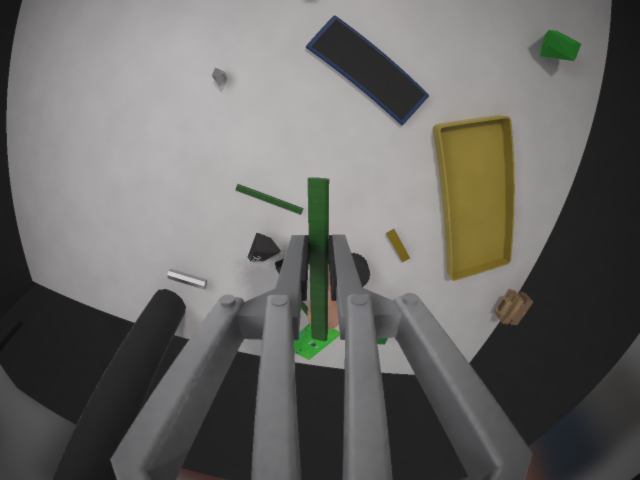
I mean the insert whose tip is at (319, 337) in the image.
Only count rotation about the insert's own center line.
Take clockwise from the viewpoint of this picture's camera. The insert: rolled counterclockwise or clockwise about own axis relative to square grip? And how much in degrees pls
Clockwise, 20°

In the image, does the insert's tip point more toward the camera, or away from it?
Away

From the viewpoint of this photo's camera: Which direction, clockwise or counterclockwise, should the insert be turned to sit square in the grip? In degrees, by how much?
Counterclockwise, 20°
